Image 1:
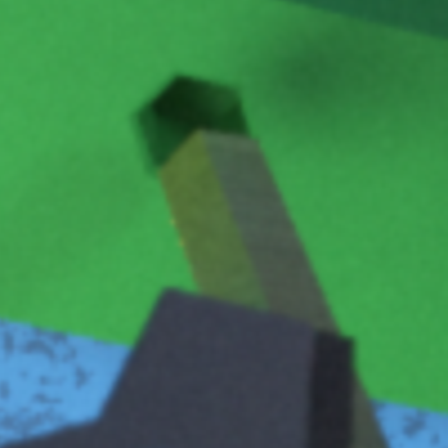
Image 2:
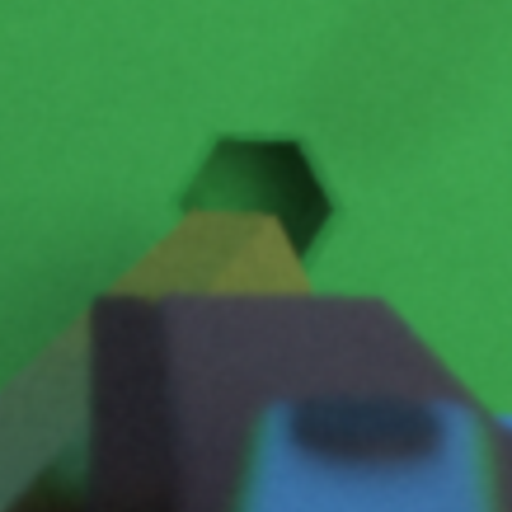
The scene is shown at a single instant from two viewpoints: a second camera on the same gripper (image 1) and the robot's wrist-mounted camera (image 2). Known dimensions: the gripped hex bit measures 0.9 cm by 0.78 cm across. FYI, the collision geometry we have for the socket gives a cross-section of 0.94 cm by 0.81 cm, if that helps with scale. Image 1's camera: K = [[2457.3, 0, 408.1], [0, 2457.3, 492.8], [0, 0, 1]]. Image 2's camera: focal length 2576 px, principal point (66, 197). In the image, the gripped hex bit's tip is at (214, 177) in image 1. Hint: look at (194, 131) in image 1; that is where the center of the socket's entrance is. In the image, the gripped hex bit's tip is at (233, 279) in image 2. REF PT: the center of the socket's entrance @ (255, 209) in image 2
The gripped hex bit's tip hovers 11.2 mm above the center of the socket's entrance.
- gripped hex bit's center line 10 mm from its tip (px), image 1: (239, 243)
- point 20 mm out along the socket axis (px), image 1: (196, 246)
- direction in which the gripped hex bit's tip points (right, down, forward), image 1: [-0.25, -0.57, 0.78]
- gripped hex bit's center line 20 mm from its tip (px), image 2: (151, 372)
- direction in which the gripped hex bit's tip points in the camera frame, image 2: [0.26, -0.19, 0.95]
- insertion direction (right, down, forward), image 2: [0.09, -0.21, 0.97]
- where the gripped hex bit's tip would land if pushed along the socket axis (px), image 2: (237, 233)
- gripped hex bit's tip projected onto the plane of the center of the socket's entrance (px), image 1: (212, 116)
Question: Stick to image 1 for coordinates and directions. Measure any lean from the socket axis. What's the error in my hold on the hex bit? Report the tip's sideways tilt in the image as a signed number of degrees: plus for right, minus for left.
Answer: -9.7°
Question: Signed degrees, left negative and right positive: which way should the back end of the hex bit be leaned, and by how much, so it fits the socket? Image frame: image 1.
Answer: -9.7°
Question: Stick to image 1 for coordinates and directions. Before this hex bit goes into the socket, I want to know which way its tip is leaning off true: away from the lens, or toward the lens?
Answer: Toward the lens
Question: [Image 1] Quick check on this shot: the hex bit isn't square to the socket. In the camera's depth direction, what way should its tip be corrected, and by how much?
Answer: Away from the camera, 3.1°
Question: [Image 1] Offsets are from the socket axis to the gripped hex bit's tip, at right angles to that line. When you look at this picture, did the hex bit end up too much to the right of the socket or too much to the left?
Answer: right
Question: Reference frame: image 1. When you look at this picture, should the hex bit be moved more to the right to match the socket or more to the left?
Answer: left
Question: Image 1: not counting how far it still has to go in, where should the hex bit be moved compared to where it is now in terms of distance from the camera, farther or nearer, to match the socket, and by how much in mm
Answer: farther, 1.2 mm
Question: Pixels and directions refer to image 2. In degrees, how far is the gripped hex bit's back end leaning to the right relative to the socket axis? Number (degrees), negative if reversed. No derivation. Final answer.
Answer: -10.2
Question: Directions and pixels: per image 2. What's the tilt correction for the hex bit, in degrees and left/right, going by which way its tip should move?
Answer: 10.2° left
